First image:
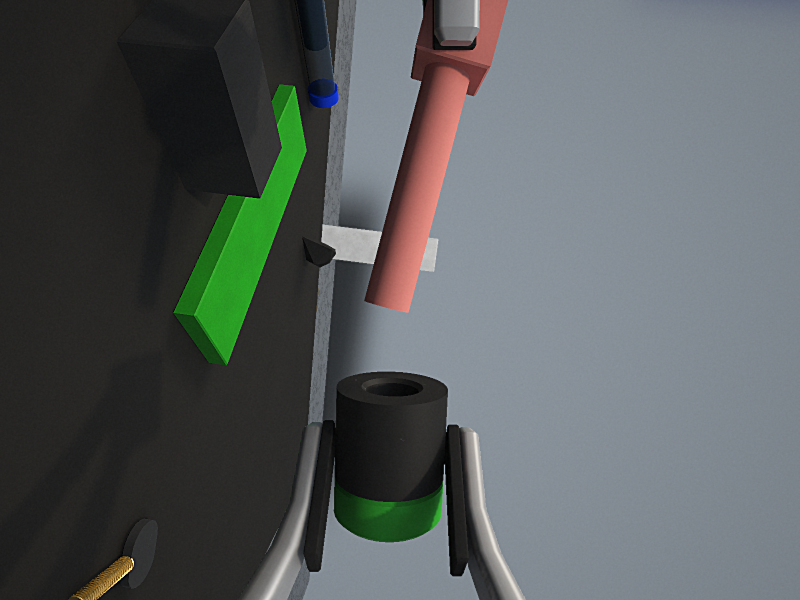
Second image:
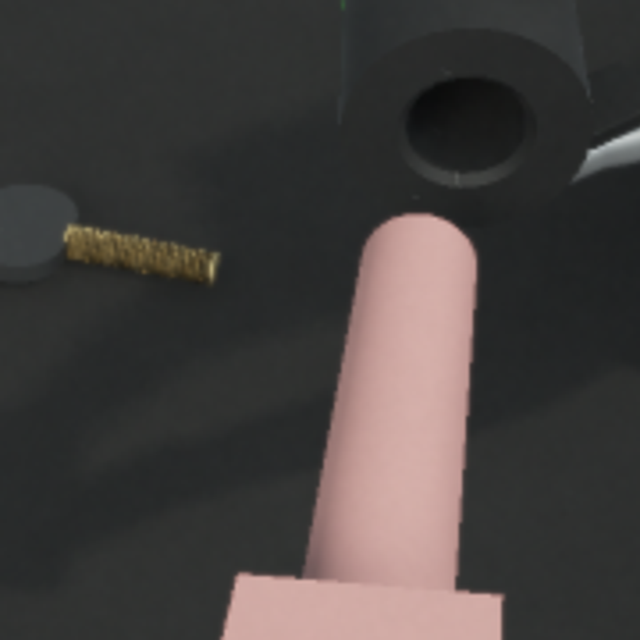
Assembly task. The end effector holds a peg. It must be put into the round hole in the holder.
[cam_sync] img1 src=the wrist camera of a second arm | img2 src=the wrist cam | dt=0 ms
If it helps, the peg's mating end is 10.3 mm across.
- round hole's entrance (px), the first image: (392, 386)
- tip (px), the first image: (386, 306)
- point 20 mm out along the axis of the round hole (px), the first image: (395, 296)
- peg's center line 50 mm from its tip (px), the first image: (443, 89)
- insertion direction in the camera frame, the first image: [-0.04, 0.99, 0.13]
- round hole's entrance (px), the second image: (466, 132)
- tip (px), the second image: (418, 265)
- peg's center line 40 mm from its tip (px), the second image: (383, 545)
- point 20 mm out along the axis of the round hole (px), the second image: (476, 272)
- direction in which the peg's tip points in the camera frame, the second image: [0.11, -0.46, 0.88]
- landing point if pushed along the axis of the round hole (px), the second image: (414, 147)
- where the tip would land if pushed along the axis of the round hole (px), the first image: (383, 379)
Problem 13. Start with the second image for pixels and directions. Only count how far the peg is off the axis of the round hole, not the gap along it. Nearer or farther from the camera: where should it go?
nearer
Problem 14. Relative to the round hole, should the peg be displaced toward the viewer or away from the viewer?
Toward the viewer
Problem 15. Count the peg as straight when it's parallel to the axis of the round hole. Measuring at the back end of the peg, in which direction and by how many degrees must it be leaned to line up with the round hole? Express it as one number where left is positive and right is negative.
-4°
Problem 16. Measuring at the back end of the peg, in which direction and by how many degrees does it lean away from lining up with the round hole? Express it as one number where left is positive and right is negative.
+4°
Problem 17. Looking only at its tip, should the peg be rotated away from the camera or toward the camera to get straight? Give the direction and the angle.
Toward the camera, 13°
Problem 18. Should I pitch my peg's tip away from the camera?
No.
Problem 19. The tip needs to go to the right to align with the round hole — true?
yes
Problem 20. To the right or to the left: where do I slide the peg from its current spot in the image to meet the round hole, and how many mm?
To the right, 5.1 mm
